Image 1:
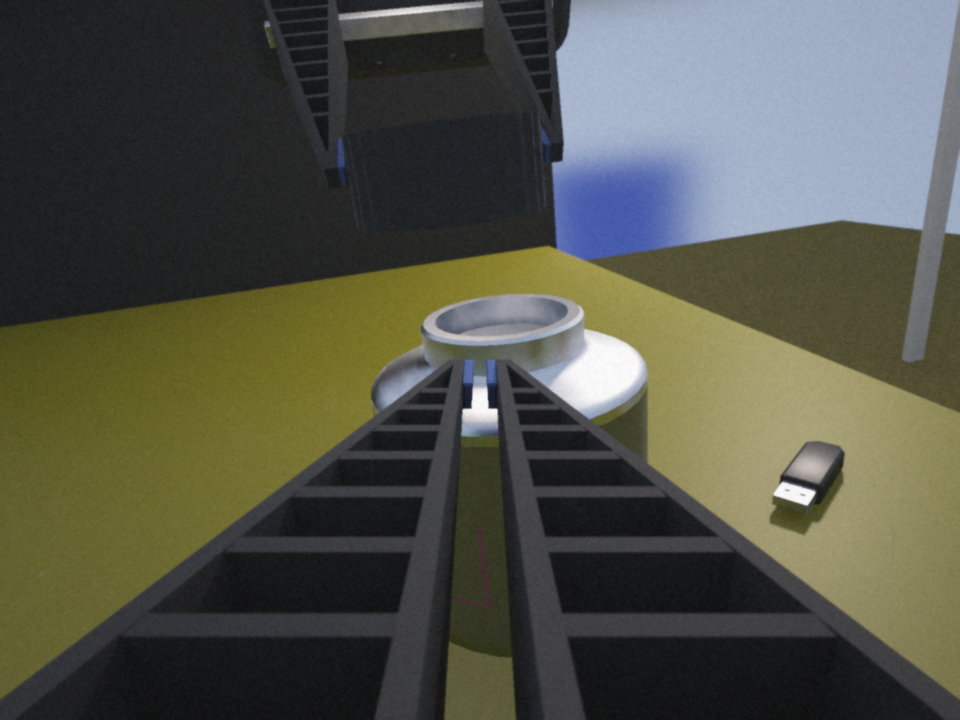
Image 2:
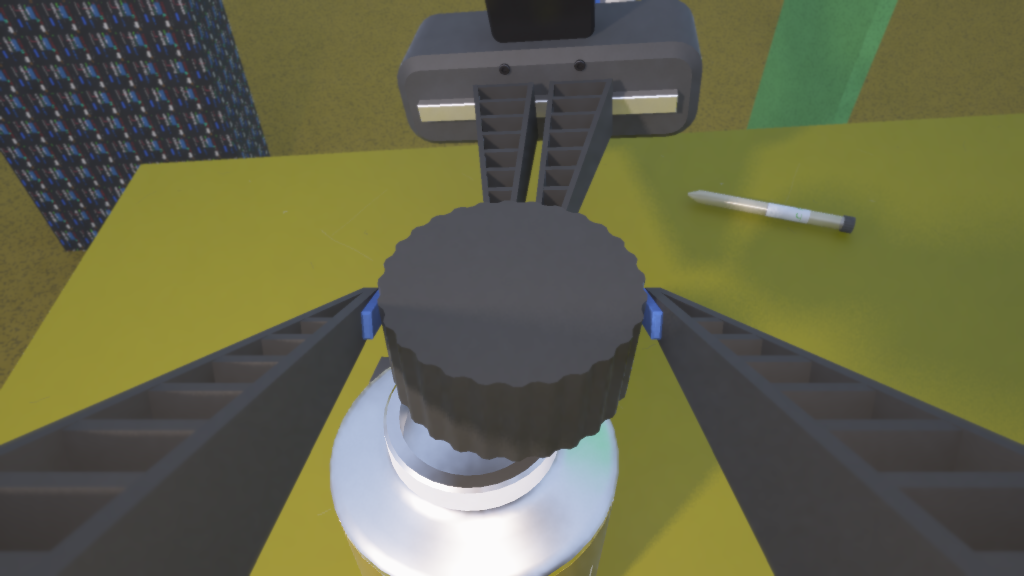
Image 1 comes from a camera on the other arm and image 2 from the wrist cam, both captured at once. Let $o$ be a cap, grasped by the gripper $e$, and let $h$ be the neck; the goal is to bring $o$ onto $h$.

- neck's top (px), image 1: (500, 314)
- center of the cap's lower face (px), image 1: (452, 215)
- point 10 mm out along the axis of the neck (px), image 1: (497, 282)
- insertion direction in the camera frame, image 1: [0.10, 0.93, 0.35]
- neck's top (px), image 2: (472, 409)
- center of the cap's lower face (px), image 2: (511, 355)
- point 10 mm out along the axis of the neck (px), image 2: (470, 387)
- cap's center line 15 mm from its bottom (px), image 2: (511, 312)
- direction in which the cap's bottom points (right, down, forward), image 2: [-0.01, 0.72, 0.69]
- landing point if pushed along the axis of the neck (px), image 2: (511, 428)
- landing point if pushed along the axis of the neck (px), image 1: (463, 313)
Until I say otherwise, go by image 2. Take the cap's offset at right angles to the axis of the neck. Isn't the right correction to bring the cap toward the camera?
No
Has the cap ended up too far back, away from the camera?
No
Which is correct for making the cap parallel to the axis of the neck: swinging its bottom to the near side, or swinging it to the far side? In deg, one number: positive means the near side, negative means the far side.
+1
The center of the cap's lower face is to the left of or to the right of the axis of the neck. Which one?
right
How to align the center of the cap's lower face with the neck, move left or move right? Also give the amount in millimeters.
10.5 mm left
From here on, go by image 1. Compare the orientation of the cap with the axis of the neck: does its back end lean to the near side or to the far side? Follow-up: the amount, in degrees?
1° to the far side
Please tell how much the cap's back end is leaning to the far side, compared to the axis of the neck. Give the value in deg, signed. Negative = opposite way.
+1
